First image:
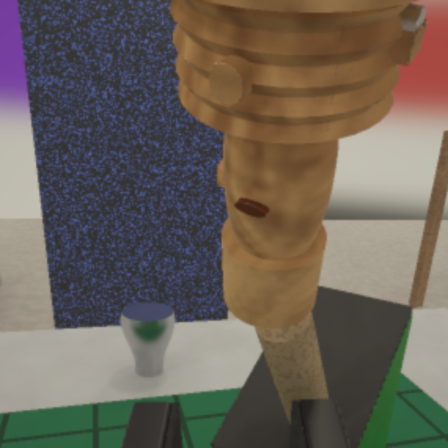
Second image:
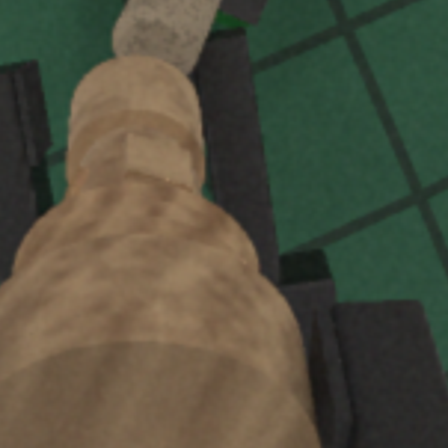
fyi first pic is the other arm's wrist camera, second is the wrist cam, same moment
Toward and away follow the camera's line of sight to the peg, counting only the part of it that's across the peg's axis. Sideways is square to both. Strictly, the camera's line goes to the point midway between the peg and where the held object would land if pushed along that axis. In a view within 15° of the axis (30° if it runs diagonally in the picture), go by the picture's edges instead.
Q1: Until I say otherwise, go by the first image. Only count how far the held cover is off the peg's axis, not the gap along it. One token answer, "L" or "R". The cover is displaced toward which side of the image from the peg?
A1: L

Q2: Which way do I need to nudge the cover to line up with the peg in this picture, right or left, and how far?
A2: Right, 1.5 mm

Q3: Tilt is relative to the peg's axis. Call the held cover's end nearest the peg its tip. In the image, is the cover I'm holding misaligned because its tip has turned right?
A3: No

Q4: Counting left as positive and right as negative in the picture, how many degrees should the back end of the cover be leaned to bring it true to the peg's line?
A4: 14.0°

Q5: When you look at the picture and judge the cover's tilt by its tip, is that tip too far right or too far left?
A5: The tip is too far left.

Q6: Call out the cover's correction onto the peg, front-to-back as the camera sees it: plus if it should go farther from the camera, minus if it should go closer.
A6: +4.5 mm

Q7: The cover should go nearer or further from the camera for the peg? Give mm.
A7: Further, 4.5 mm.

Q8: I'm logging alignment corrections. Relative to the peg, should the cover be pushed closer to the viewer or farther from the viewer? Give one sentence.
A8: It should be pushed farther from the viewer.
